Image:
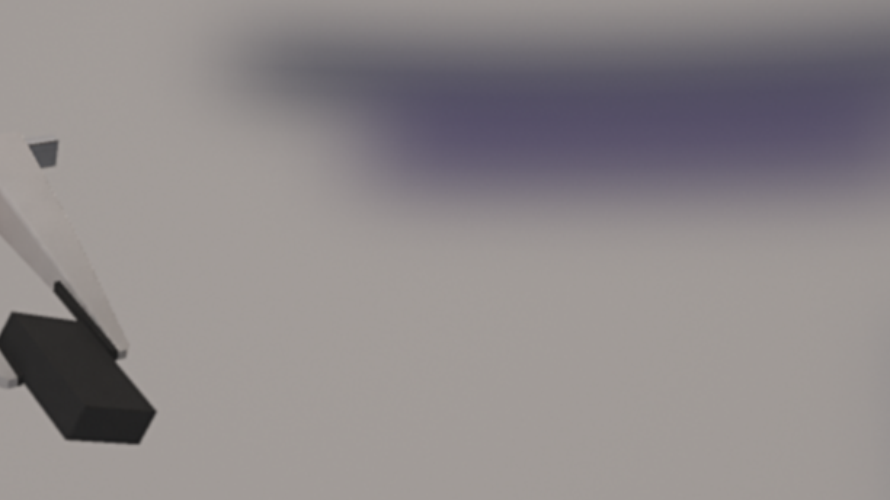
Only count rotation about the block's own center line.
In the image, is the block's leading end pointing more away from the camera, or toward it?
Toward
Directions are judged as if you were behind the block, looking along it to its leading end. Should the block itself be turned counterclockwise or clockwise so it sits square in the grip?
Clockwise
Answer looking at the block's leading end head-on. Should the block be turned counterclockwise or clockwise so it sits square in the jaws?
Counterclockwise
